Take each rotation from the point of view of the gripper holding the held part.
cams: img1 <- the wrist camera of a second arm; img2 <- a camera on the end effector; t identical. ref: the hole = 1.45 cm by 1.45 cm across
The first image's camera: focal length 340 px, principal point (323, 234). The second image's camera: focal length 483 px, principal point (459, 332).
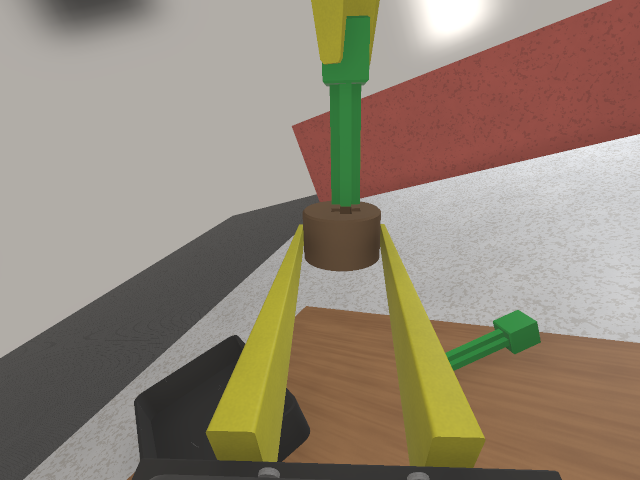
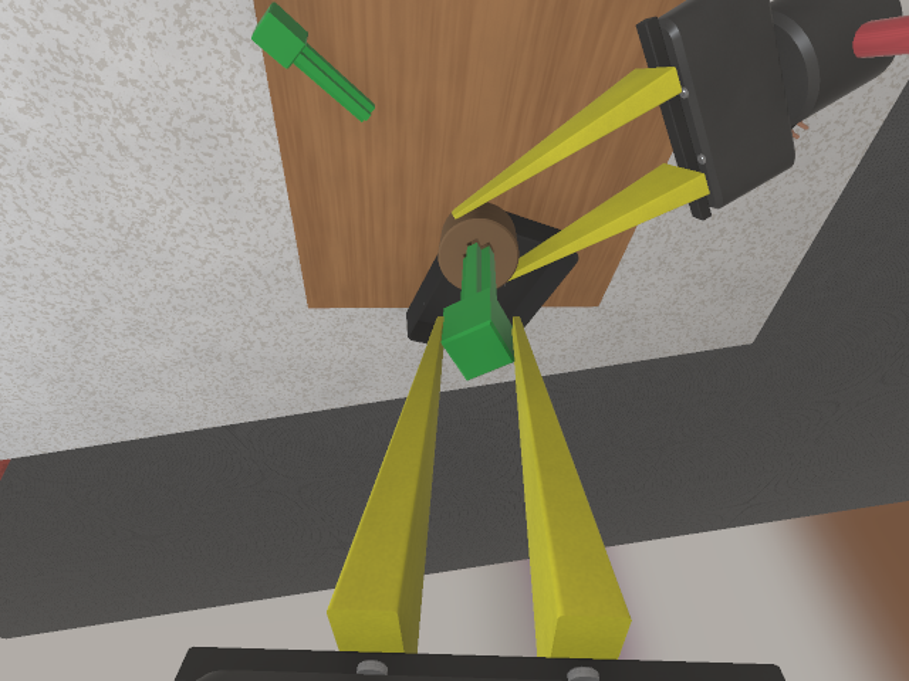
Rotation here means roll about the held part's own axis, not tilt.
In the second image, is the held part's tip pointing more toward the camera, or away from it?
away
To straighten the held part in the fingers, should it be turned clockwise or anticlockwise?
clockwise
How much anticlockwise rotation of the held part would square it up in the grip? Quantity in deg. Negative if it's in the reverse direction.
-28
